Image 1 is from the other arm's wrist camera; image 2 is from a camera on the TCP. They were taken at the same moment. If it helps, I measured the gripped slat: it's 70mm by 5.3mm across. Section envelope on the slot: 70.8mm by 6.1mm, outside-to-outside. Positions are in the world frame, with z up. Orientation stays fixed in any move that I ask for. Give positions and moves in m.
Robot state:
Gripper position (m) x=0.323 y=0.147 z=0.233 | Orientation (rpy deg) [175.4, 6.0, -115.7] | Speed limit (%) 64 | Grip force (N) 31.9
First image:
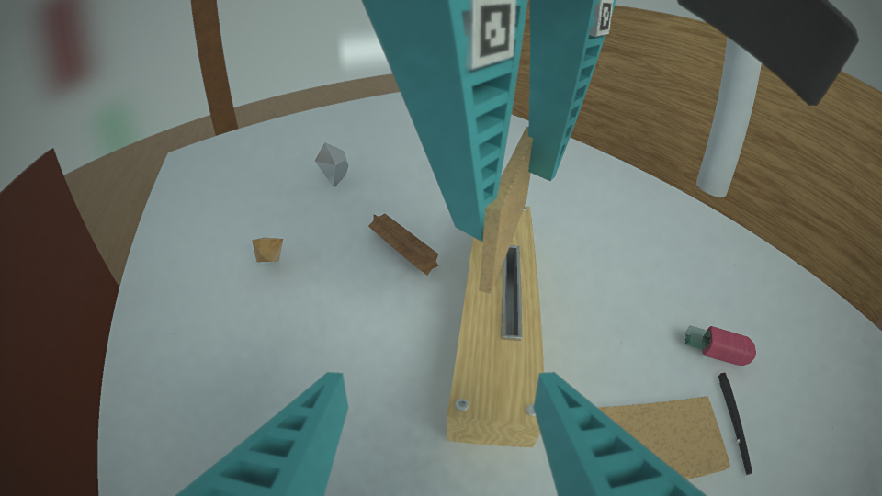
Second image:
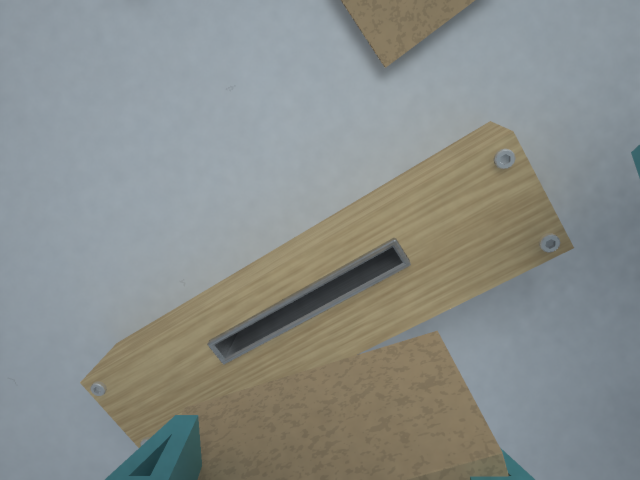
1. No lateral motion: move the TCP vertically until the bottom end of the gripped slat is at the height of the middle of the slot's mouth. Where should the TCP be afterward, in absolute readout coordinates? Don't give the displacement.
x=0.323 y=0.147 z=0.201
